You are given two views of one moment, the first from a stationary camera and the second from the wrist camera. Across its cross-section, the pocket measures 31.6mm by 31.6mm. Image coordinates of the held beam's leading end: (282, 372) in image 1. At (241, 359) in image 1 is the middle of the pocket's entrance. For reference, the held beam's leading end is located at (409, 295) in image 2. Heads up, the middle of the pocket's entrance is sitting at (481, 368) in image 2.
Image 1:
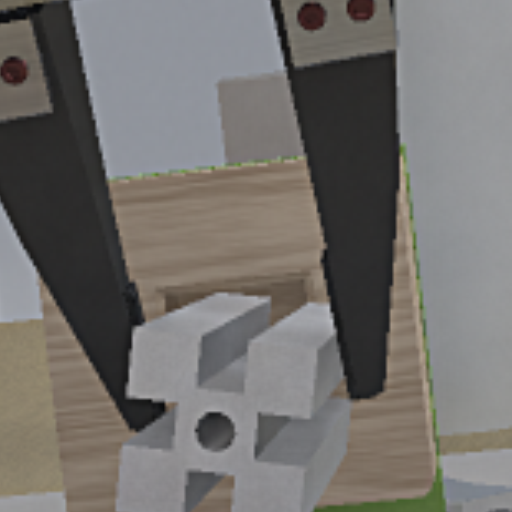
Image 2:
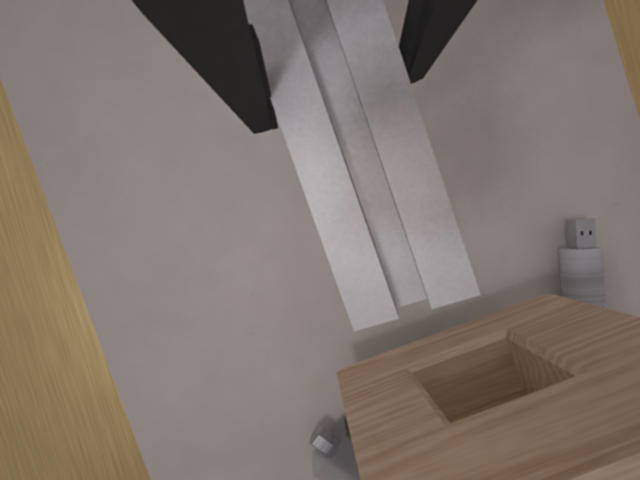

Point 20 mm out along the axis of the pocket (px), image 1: (229, 370)
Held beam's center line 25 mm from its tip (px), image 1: (269, 384)
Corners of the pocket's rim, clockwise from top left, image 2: (410, 366), (503, 332), (577, 370), (449, 418)
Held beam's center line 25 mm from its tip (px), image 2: (379, 208)
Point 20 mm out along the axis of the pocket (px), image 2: (457, 299)
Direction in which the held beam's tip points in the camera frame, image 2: [0.34, 0.94, 0.07]
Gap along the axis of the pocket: 25.1 mm
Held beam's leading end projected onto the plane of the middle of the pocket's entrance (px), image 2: (439, 381)
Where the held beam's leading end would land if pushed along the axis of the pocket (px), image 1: (294, 358)

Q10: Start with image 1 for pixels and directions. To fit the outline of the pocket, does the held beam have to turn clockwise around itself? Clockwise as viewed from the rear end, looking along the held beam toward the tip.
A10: No

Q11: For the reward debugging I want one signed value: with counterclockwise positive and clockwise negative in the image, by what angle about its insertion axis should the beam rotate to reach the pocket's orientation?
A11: 13°

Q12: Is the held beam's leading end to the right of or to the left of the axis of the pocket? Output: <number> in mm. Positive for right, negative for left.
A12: +11.8

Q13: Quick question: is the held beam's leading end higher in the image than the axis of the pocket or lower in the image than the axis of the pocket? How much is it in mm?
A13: 0.5 mm higher

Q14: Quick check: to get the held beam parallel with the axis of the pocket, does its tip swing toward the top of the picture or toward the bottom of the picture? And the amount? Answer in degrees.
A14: 2 degrees up

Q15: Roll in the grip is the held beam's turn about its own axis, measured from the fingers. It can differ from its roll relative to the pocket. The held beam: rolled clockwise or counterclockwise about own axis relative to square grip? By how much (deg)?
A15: 16 degrees clockwise
